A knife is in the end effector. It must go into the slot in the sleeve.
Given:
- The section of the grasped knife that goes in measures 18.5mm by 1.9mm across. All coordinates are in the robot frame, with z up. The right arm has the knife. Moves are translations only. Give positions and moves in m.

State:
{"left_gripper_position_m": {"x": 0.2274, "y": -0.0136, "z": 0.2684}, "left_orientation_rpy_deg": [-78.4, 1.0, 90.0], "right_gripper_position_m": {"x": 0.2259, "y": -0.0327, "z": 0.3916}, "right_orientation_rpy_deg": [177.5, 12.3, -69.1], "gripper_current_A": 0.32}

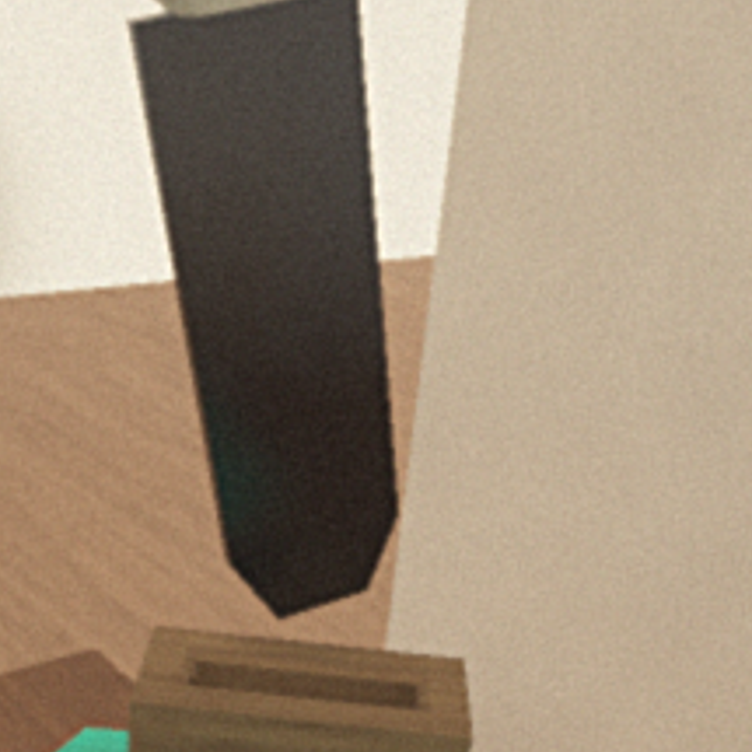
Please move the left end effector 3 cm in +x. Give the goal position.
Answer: {"x": 0.2574, "y": -0.0136, "z": 0.2684}

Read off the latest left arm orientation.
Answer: [-78.4, 1.0, 90.0]
